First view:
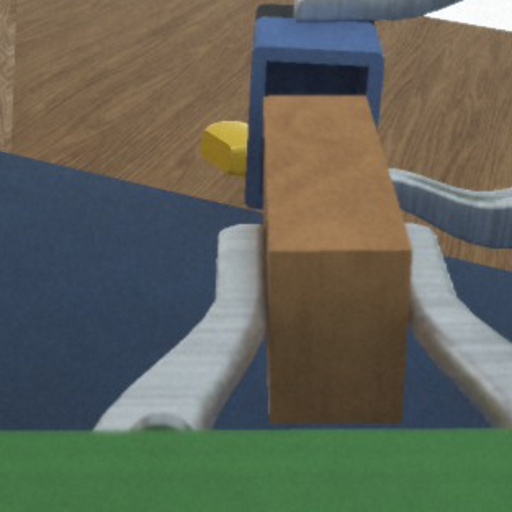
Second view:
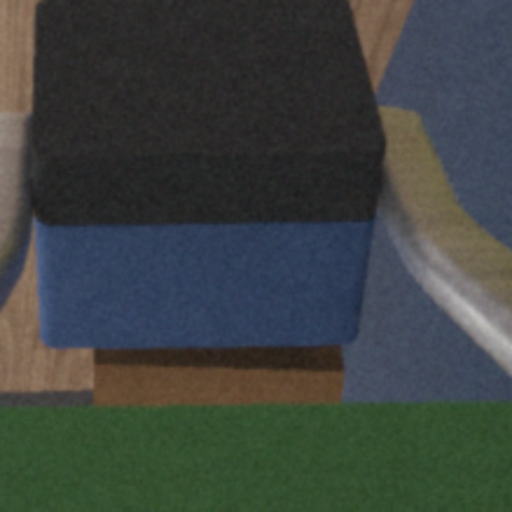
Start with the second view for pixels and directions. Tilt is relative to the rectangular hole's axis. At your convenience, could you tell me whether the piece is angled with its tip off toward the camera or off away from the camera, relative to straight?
Away
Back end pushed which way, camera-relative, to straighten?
Away from the camera.
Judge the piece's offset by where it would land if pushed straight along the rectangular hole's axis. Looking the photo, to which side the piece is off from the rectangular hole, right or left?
Right
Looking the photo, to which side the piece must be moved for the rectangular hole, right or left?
Left
